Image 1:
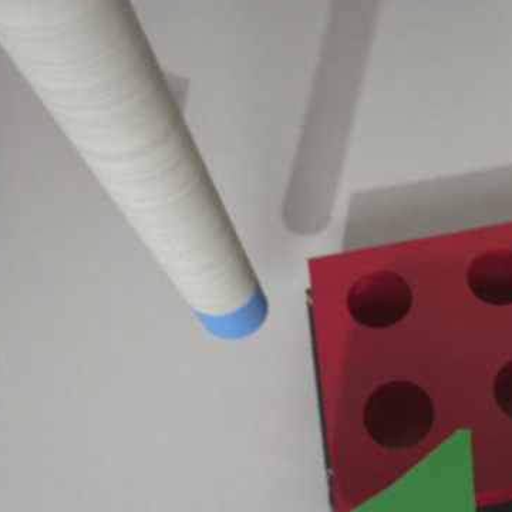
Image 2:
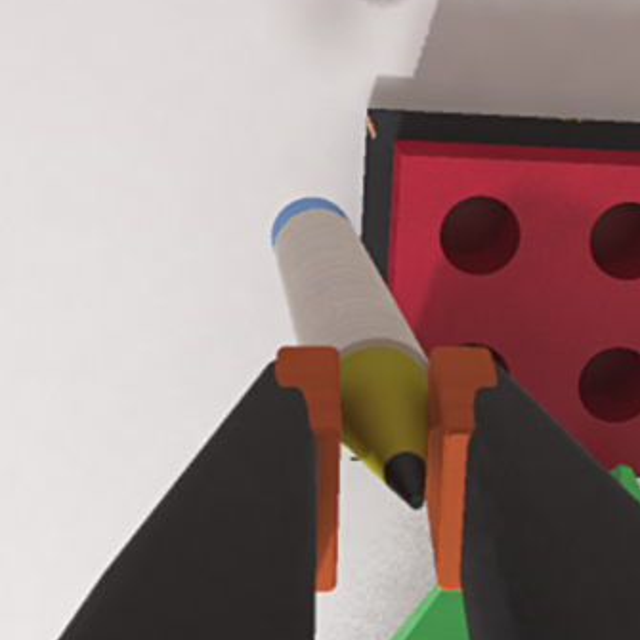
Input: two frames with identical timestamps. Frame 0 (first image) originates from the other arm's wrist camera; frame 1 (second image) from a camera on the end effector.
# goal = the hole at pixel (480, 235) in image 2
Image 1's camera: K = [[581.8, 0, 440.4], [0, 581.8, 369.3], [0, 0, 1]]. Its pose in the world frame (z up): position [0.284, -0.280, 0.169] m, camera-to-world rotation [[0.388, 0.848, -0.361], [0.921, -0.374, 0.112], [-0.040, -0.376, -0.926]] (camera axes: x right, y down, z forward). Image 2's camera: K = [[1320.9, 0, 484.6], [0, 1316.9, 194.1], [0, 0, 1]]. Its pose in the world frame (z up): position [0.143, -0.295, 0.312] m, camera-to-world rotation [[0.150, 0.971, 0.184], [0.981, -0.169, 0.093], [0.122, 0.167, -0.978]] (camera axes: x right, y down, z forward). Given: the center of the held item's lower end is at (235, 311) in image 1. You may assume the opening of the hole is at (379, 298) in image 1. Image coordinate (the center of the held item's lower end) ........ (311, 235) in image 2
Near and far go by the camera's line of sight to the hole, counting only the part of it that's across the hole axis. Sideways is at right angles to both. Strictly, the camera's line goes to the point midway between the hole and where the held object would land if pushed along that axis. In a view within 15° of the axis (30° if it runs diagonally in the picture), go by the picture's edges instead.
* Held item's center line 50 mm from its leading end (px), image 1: (157, 177)
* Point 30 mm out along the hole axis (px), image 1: (360, 232)
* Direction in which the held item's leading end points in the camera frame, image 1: [-0.05, 0.39, 0.92]
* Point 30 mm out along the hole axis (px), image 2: (498, 265)
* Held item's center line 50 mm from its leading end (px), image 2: (334, 294)
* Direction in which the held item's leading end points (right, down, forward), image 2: [-0.21, -0.18, 0.96]
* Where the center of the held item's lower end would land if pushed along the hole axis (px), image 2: (311, 229)
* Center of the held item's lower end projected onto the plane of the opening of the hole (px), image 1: (245, 323)
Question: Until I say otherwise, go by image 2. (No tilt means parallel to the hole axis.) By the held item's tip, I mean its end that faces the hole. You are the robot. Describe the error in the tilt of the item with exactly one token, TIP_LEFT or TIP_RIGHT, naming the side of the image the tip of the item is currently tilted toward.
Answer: TIP_LEFT
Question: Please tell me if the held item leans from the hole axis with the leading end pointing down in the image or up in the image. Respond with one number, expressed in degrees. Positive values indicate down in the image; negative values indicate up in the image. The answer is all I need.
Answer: -1
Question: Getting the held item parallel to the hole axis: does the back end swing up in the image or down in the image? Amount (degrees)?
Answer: Up, 1°
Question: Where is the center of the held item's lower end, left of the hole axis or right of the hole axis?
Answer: Left
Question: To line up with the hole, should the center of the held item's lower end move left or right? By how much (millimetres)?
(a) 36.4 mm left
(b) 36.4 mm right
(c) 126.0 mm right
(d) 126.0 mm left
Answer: b
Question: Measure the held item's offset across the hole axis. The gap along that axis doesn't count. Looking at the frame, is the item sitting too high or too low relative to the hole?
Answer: Too high
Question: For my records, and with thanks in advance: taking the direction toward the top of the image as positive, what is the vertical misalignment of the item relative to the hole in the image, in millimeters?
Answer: +2.3 mm
